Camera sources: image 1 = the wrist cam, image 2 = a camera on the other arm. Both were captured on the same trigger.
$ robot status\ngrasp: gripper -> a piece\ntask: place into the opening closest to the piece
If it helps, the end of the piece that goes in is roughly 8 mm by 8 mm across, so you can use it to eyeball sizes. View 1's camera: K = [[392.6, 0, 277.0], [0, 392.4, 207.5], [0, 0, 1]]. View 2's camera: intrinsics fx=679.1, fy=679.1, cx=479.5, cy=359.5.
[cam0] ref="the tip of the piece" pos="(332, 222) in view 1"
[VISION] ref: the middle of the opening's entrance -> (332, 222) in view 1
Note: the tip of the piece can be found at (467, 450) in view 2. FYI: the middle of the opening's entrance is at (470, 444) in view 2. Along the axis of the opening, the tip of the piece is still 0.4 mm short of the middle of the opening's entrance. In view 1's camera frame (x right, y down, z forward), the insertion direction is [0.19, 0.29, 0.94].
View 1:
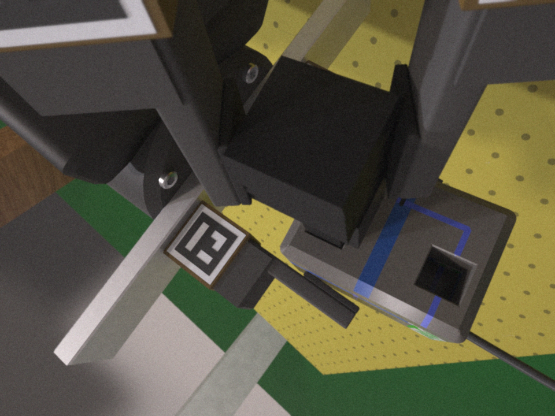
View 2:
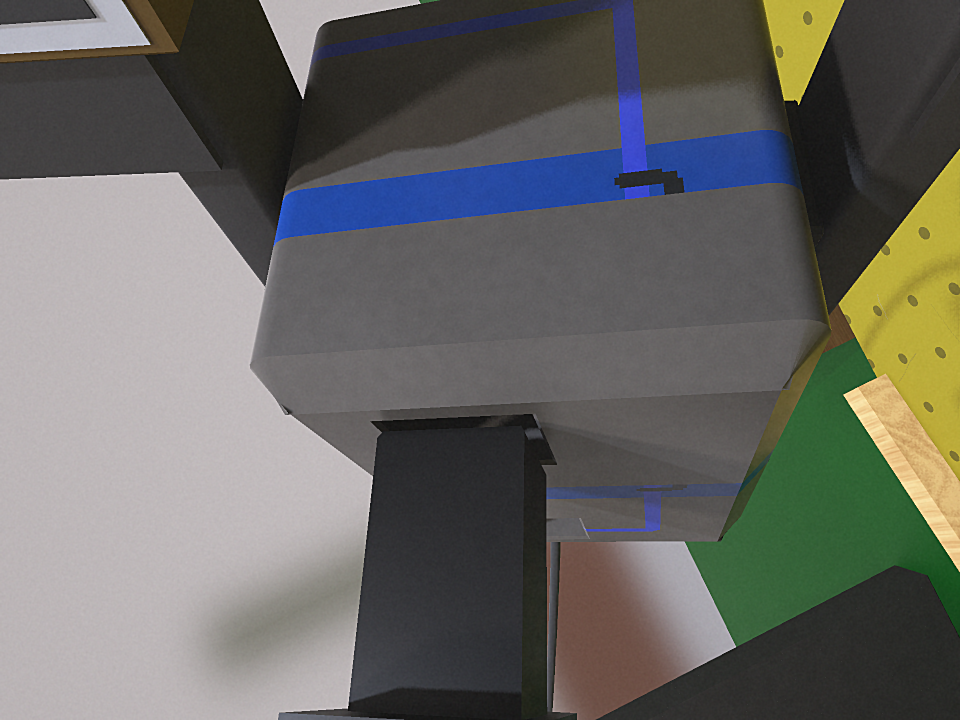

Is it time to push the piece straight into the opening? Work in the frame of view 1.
Yes. It's lined up and straight, so guide it straight in.
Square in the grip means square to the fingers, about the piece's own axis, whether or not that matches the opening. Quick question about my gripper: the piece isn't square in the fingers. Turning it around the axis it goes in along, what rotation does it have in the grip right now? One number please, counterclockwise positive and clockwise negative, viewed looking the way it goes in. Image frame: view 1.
-29°
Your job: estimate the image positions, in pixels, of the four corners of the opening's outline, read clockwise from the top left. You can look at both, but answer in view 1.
(323, 197), (359, 213), (341, 248), (305, 231)
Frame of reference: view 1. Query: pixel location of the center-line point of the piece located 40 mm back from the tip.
(311, 134)
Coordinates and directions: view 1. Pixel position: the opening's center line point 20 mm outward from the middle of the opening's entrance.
(325, 191)
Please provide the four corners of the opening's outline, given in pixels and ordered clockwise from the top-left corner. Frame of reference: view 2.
(376, 422), (531, 415), (552, 463), (423, 467)
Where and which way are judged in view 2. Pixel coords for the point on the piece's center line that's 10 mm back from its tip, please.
(458, 636)
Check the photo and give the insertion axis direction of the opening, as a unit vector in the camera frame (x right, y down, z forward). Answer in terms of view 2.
[0.04, -0.90, 0.43]
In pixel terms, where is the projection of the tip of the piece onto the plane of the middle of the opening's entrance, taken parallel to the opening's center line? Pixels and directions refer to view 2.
(468, 444)
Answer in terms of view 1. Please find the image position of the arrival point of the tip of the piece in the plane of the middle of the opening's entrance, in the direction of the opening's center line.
(332, 223)
